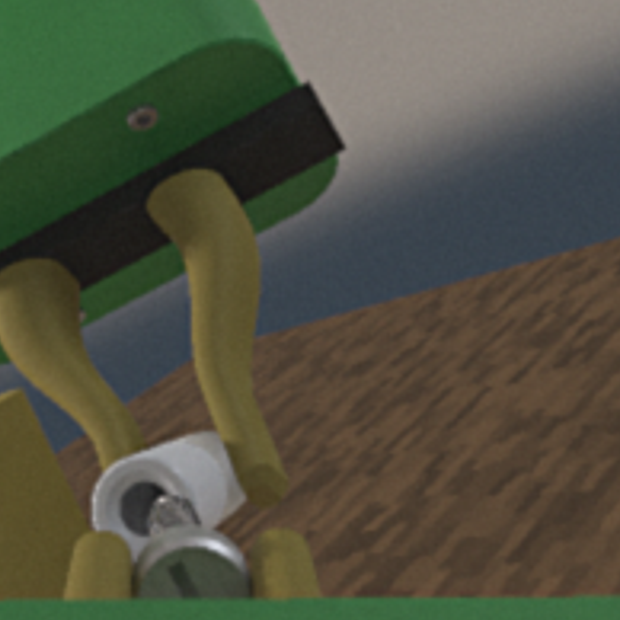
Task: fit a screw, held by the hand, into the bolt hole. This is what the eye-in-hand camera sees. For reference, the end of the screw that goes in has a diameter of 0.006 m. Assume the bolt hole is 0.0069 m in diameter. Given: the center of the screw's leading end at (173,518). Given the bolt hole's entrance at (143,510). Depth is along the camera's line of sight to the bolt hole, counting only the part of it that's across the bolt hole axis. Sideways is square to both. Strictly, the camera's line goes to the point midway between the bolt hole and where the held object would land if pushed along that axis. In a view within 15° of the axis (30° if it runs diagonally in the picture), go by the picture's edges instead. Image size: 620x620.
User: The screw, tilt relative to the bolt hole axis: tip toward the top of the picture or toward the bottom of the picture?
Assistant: up
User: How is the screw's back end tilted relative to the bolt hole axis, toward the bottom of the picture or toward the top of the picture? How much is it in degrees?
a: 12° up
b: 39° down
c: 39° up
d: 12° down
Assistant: d
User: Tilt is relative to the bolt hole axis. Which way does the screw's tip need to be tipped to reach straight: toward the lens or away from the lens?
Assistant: Toward the lens, by 11°.
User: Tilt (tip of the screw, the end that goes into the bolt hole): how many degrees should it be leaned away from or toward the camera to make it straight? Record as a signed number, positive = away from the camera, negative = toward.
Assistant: -11°
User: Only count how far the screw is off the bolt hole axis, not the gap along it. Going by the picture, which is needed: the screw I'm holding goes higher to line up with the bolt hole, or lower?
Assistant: higher
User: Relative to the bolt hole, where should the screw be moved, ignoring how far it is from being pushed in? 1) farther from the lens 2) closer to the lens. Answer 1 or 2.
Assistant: 1
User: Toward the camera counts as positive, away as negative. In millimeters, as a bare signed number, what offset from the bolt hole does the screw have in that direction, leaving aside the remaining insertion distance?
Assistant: 4
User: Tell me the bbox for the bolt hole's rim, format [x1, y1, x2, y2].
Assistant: [116, 482, 170, 539]
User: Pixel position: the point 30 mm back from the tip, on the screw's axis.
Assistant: (191,590)
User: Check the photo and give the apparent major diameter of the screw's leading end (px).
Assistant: 50 px
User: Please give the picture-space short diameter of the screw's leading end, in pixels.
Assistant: 49 px
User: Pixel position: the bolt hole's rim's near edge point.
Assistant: (166,497)
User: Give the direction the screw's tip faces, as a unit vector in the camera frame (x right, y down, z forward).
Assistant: [-0.01, 0.04, 1.00]
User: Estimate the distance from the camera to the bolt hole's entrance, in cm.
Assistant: 16.0 cm
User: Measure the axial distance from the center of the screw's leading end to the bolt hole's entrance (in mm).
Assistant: 6 mm
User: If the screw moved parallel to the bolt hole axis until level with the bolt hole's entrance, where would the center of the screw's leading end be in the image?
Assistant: (183,512)
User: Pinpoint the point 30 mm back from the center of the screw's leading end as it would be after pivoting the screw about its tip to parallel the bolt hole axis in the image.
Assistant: (104,562)
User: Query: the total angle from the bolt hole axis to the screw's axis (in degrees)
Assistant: 16°
